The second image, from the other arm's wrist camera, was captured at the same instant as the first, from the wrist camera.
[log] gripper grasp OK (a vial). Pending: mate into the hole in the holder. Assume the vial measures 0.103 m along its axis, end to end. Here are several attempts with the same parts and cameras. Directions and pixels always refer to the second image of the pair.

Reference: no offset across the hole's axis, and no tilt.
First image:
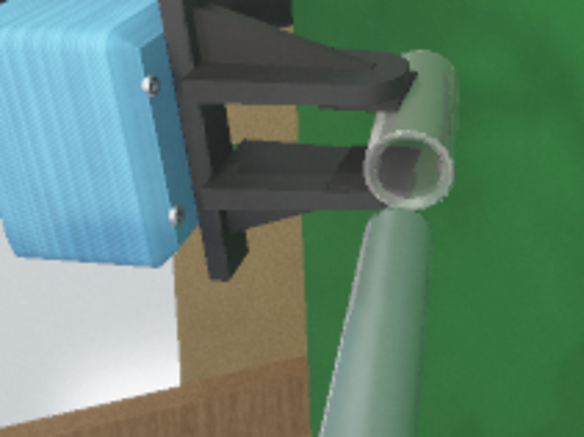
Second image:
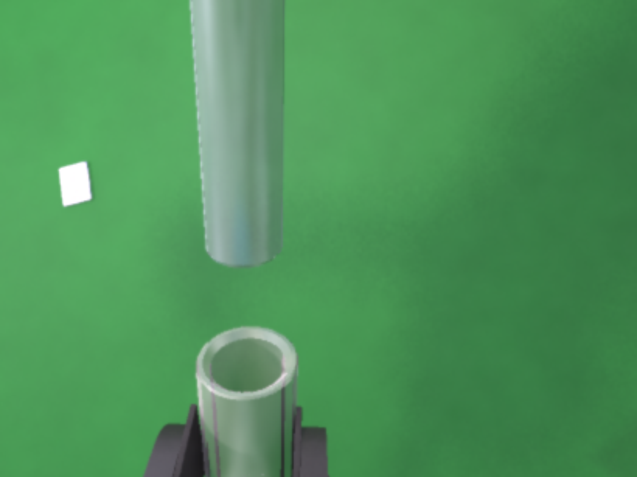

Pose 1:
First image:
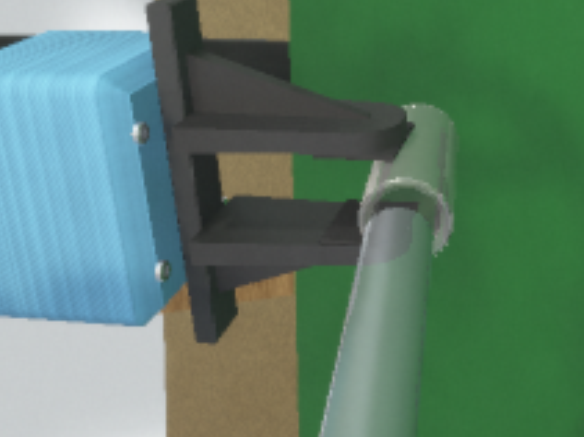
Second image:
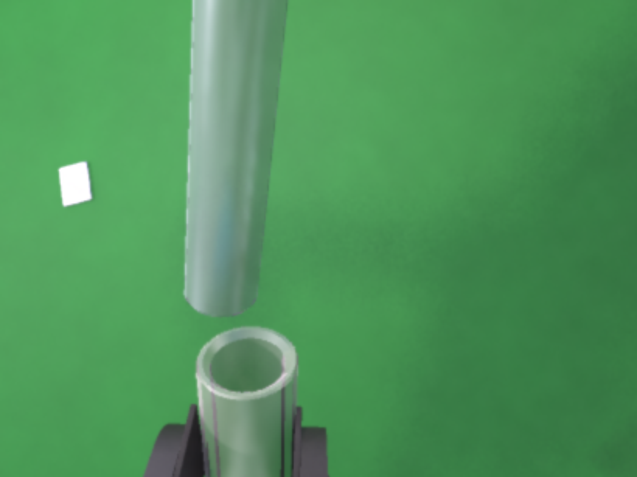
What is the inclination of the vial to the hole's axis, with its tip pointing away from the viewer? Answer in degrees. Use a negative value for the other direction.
1
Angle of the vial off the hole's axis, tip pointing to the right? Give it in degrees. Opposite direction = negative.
-6
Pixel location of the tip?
[221, 296]
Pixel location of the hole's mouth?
[247, 358]

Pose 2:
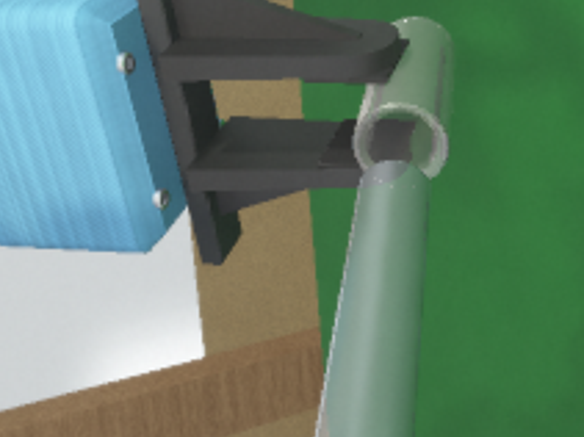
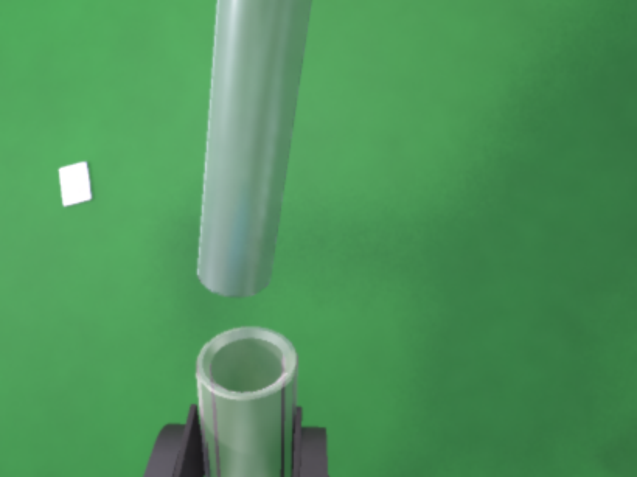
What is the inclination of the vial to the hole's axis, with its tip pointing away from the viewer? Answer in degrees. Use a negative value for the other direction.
1
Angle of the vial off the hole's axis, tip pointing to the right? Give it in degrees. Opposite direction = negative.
-7
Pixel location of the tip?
[234, 277]
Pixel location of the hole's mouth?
[247, 358]

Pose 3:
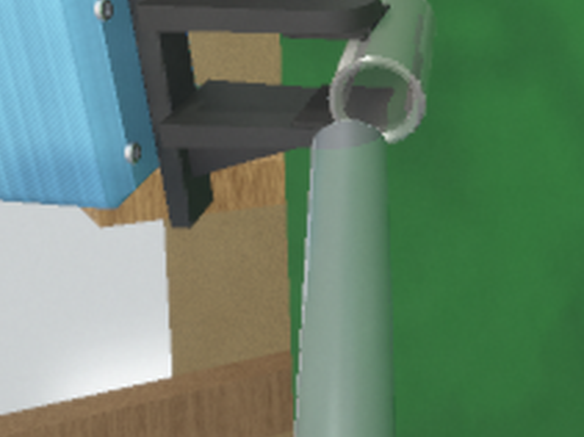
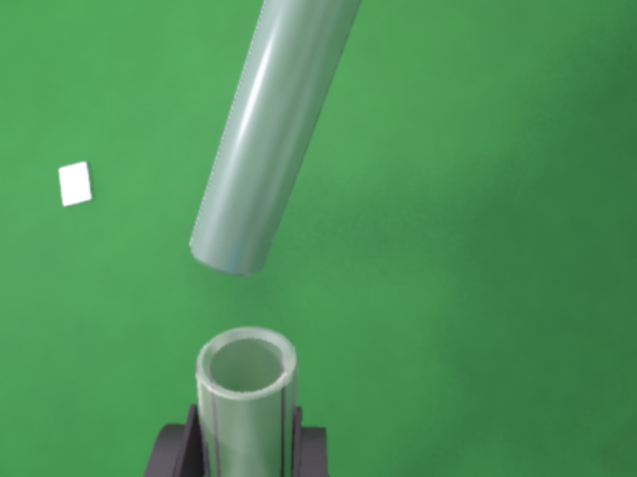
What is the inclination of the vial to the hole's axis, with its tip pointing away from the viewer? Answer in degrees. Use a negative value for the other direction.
-3
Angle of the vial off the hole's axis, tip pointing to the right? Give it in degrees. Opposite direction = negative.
-19
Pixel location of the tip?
[226, 257]
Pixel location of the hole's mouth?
[247, 358]

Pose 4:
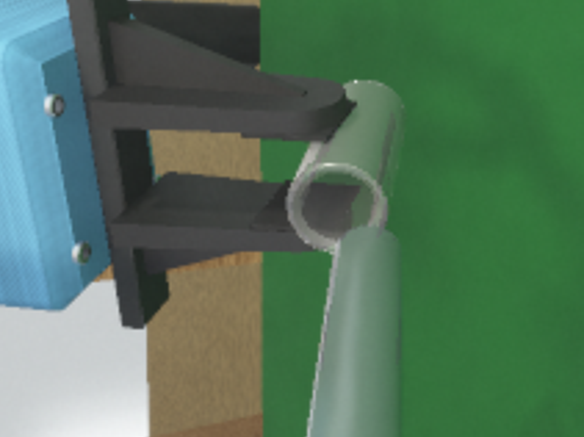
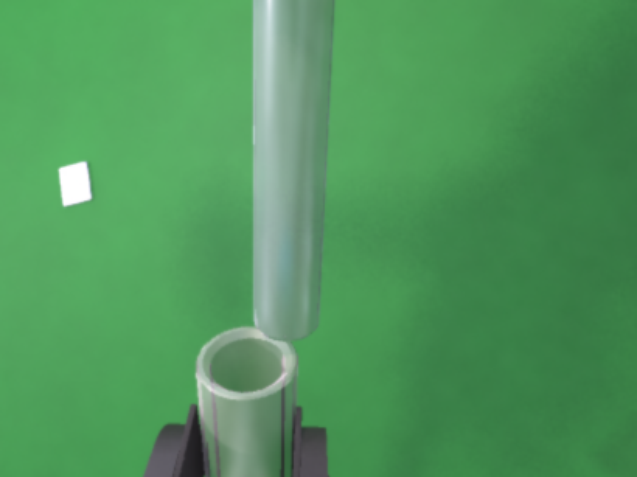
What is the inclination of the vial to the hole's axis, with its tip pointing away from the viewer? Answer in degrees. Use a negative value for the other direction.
-4
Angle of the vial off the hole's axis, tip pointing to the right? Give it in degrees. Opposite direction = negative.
-1
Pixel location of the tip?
[286, 323]
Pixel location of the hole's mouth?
[247, 358]

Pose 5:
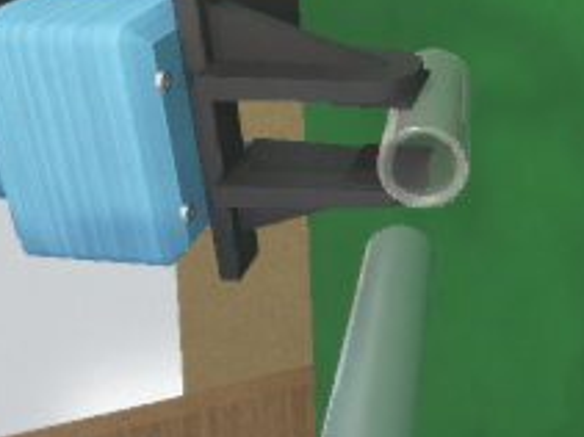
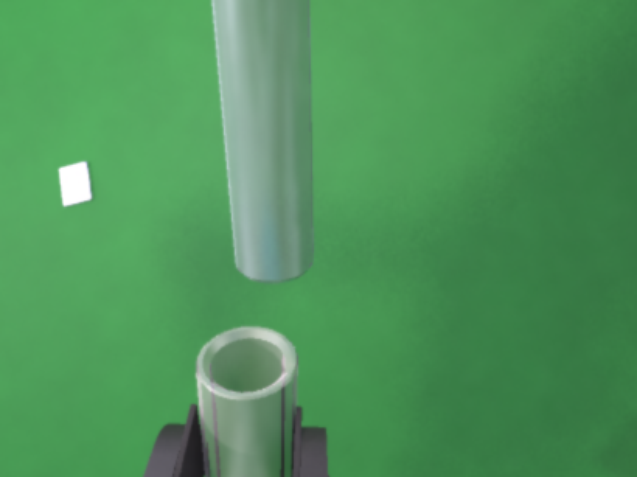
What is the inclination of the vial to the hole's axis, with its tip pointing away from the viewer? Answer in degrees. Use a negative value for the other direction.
-1
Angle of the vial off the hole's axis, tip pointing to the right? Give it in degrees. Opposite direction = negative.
3
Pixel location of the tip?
[275, 263]
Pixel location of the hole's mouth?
[247, 358]
